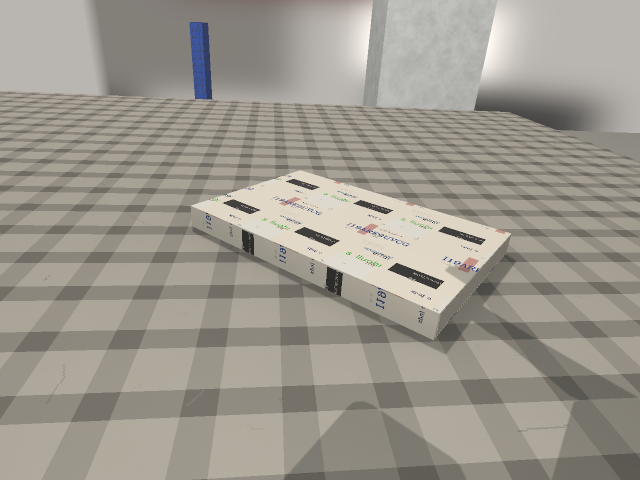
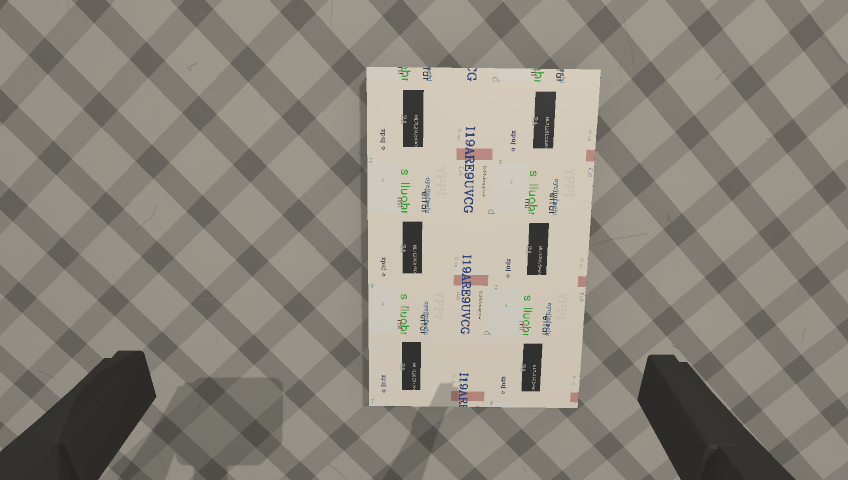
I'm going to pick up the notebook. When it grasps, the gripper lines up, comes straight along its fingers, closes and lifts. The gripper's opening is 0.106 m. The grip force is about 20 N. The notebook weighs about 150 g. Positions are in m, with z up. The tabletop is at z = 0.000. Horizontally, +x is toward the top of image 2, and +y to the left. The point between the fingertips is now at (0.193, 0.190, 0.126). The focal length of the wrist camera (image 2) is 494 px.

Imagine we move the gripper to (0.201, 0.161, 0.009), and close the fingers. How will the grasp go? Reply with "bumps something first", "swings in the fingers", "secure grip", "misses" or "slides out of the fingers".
secure grip
